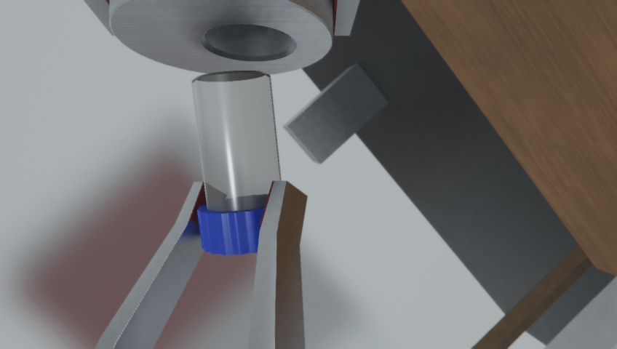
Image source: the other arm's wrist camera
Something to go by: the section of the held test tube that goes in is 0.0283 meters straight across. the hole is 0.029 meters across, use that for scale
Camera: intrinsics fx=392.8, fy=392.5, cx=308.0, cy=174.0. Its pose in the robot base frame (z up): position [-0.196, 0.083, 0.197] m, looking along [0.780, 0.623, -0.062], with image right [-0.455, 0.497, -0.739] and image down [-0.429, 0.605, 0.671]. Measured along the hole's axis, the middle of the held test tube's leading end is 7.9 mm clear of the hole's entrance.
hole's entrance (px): (249, 45)
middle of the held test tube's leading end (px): (231, 76)
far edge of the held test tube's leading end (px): (231, 81)
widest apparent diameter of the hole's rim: 87 px
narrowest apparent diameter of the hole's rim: 33 px
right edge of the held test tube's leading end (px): (266, 74)
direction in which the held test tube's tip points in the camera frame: [-0.09, -0.99, -0.11]
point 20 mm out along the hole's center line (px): (248, 103)
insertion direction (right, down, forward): [0.00, -1.00, 0.06]
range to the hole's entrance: 14.1 cm
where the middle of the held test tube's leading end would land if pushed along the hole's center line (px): (231, 55)
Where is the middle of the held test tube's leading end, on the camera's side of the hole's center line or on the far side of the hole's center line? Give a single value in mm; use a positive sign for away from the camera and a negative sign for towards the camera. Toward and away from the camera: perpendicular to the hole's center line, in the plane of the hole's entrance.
10.7
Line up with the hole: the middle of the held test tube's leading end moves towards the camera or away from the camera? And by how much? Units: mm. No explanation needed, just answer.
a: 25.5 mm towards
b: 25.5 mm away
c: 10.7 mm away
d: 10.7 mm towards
d
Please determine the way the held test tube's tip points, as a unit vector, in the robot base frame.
[0.38, -0.72, -0.59]
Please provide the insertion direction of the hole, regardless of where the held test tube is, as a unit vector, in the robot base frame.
[0.48, -0.57, -0.67]
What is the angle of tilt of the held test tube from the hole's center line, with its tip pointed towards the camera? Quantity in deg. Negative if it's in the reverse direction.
9.0
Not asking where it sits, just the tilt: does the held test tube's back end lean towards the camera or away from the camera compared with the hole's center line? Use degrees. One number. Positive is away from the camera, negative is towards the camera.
9.0
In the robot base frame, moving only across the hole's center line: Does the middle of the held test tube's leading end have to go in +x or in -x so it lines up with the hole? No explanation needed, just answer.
-x
